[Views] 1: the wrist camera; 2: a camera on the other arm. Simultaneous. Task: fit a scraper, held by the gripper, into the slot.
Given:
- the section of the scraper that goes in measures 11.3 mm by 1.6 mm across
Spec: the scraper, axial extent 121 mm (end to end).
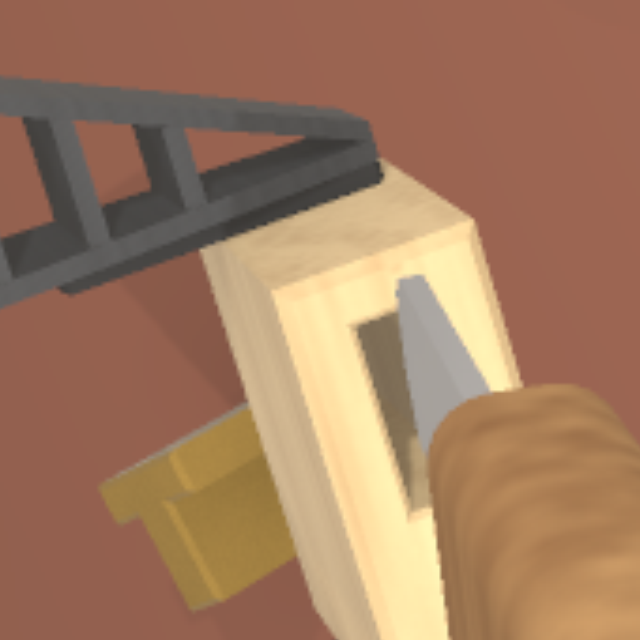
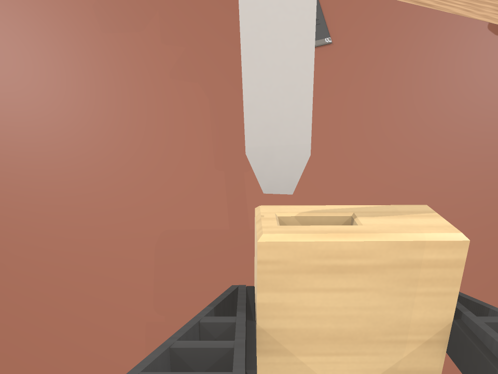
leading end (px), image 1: [406, 330]
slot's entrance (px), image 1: [418, 410]
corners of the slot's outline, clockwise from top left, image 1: [356, 327], [422, 303], [478, 490], [414, 514]
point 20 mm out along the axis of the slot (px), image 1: [502, 491]
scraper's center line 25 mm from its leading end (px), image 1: [457, 430]
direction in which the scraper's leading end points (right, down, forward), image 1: [-0.04, -0.21, 0.98]
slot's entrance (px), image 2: [317, 218]
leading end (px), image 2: [278, 193]
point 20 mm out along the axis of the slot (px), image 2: [324, 112]
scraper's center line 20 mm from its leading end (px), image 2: [277, 82]
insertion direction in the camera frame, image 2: [0.00, 0.95, 0.32]
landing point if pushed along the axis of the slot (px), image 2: [277, 219]
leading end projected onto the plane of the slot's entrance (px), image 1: [386, 312]
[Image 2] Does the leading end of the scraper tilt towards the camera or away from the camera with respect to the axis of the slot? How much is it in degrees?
8 deg away
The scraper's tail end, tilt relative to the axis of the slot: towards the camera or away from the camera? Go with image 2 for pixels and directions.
towards
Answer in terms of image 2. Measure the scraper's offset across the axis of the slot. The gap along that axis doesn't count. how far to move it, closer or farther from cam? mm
farther, 1.3 mm
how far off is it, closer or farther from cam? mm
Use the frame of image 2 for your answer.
closer, 1.3 mm
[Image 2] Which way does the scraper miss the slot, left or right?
left
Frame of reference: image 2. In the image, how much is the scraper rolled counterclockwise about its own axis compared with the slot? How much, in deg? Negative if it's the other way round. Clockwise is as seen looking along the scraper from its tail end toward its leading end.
-9
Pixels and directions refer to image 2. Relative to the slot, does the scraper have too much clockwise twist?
Yes.
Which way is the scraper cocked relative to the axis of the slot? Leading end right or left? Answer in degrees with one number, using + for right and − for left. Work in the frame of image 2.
+1
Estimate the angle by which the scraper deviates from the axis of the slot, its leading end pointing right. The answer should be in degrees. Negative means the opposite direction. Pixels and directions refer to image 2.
+1
